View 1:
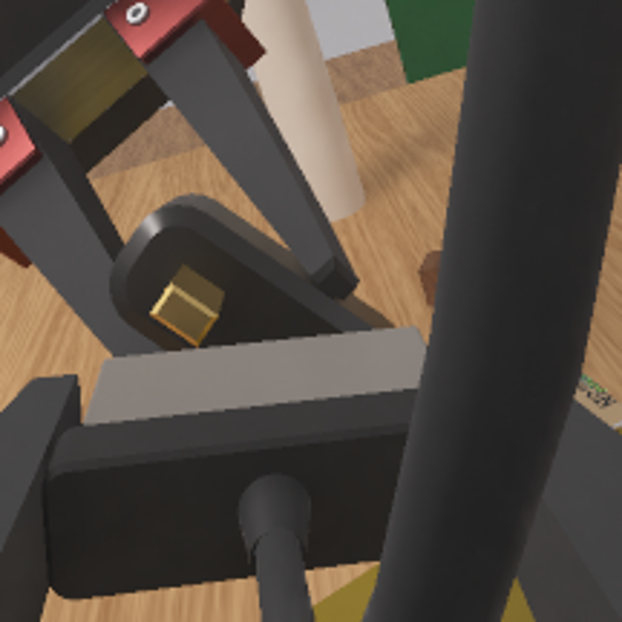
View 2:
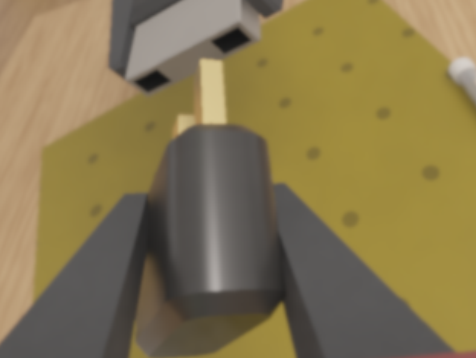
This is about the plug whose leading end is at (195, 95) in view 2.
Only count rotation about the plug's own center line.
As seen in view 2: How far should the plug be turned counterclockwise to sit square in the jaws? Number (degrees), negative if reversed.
14
